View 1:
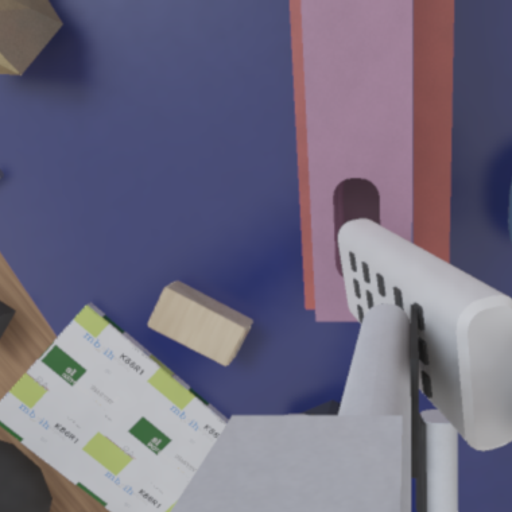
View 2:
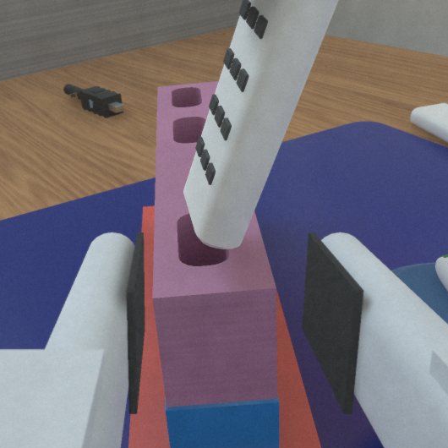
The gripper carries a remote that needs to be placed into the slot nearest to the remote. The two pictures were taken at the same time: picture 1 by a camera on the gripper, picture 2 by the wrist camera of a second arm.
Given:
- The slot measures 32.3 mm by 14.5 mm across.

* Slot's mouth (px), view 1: (357, 231)
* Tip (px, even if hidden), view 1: (362, 268)
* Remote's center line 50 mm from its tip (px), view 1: (425, 320)
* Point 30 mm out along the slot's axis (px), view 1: (347, 247)
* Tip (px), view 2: (209, 219)
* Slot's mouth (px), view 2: (202, 236)
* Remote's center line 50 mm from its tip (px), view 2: (274, 37)
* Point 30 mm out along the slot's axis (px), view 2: (194, 140)
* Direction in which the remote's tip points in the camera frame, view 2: [-0.27, 0.81, 0.53]
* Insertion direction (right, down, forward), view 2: [0.09, 0.86, 0.51]
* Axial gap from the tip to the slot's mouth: 11 mm
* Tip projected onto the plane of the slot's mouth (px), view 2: (211, 253)
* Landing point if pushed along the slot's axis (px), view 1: (364, 262)
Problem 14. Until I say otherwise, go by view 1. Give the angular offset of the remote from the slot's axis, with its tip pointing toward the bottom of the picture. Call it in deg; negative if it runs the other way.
-2.6
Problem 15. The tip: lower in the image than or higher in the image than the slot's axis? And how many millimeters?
Lower, 10 mm
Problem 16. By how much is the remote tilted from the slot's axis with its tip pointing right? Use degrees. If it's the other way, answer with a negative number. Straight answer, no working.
-20.8
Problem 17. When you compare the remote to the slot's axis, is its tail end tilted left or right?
Right
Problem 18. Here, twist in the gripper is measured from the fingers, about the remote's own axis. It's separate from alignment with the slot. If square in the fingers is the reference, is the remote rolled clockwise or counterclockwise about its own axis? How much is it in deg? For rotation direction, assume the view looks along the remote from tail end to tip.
Counterclockwise, 6.7°
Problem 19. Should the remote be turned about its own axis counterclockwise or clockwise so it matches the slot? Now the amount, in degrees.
Clockwise, 7.2°
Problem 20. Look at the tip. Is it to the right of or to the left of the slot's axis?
Right
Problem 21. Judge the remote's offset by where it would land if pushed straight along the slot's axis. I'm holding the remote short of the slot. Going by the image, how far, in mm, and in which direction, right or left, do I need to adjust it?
2 mm, left
